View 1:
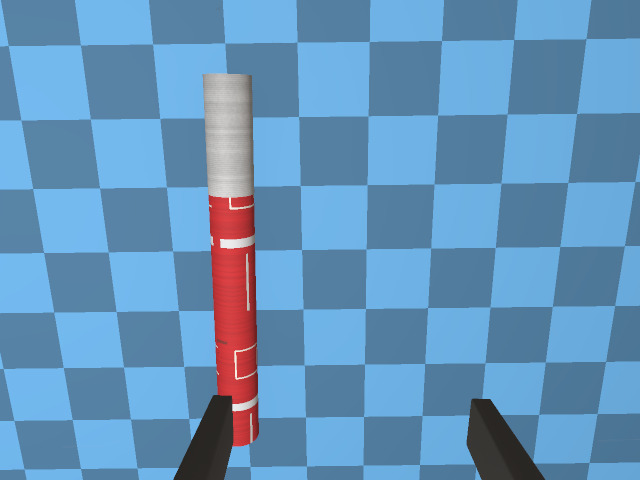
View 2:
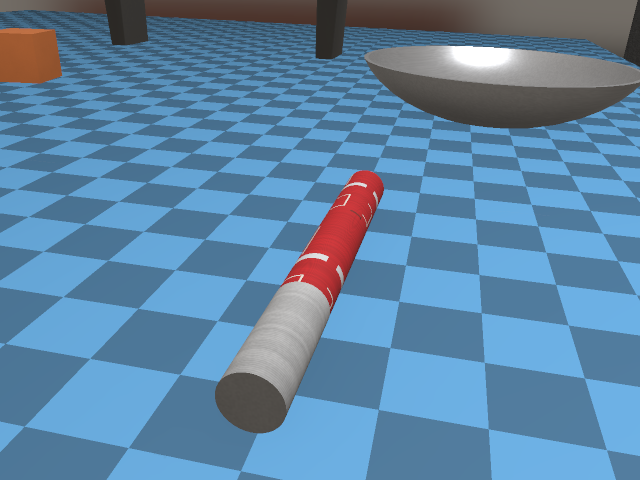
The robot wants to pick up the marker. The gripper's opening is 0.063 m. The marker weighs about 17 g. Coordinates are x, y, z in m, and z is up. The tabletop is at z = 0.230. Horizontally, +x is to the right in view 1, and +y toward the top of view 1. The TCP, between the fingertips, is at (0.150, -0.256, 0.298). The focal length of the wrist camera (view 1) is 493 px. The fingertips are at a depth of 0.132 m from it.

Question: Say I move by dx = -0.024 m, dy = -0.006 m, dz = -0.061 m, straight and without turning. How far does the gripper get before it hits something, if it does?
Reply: All the way
